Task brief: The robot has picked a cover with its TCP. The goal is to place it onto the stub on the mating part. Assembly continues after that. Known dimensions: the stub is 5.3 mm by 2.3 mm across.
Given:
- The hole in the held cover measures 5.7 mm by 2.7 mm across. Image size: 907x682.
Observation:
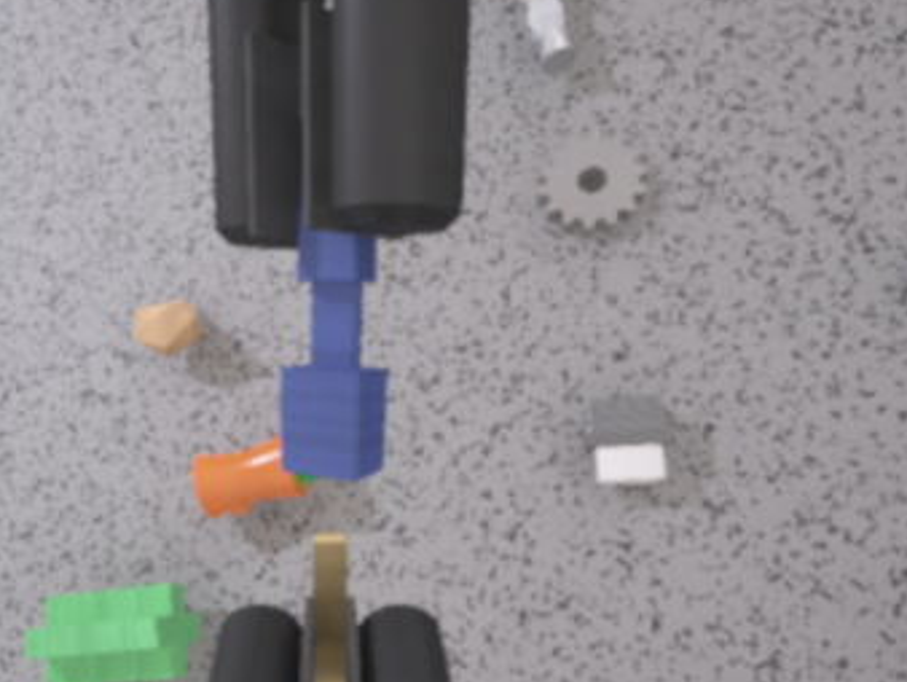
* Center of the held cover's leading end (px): (332, 470)
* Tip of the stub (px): (330, 534)
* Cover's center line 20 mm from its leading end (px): (335, 340)
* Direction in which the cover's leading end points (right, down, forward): [-0.02, 0.98, 0.20]
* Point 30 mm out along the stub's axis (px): (330, 334)
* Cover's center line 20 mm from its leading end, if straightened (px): (332, 340)
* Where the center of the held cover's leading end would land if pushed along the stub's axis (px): (332, 525)
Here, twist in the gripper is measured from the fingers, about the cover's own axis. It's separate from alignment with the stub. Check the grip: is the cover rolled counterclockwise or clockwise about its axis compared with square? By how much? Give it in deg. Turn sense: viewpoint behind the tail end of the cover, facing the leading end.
20° counterclockwise
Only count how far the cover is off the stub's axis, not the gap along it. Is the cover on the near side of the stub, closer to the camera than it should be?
No
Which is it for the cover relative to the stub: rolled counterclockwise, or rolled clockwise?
Clockwise
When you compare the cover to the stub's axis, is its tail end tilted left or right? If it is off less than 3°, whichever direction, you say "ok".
ok
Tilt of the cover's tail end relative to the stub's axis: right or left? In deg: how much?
1° right
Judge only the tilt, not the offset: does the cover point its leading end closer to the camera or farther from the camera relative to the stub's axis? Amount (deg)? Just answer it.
0°
